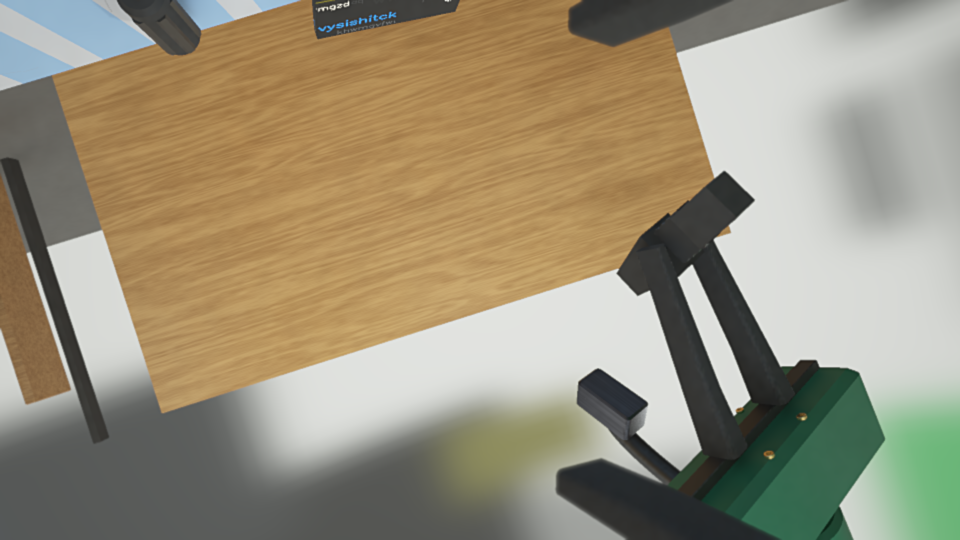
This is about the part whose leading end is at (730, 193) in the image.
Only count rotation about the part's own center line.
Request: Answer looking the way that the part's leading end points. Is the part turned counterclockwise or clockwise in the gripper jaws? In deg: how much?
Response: clockwise, 5°

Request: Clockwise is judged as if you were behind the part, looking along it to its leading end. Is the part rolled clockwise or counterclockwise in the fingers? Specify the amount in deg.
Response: clockwise, 5°

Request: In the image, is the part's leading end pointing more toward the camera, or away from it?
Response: toward

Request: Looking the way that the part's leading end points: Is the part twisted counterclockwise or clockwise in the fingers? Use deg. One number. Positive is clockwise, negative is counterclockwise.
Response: +5
